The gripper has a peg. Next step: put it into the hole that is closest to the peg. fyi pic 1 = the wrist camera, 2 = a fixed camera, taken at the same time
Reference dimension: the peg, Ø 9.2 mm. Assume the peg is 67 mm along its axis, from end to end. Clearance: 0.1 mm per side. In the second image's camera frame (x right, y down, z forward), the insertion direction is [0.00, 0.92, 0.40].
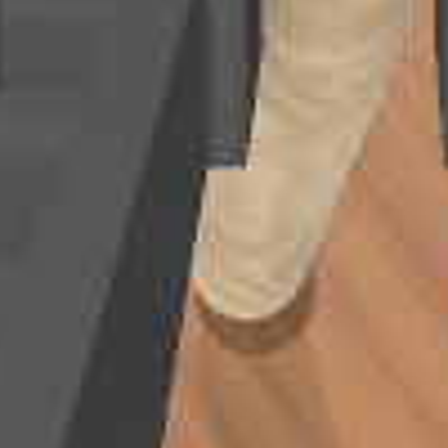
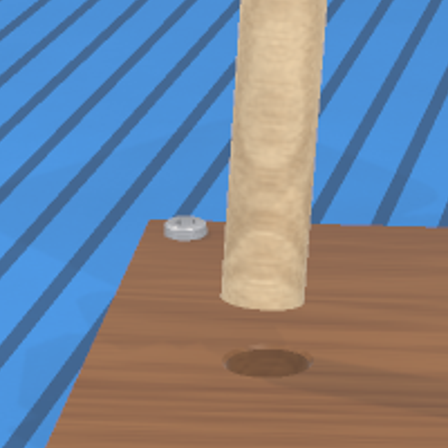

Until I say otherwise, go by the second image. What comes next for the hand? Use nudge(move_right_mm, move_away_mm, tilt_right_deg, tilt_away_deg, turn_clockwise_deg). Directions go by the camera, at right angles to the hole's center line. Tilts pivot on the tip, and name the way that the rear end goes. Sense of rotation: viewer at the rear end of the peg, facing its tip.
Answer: nudge(0.5, 0.5, -4, -5, 0)
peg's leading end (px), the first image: [247, 260]
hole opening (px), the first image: [256, 290]
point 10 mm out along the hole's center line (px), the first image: [256, 251]
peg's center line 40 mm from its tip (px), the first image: [317, 59]
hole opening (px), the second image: [267, 360]
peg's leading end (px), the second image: [262, 299]
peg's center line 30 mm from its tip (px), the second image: [282, 26]
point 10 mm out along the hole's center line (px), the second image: [267, 276]
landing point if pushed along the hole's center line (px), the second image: [262, 362]
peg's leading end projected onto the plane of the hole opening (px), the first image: [247, 289]
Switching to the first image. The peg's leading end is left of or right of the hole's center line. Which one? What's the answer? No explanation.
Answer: left
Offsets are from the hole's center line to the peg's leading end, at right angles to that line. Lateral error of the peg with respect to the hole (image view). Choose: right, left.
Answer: Left
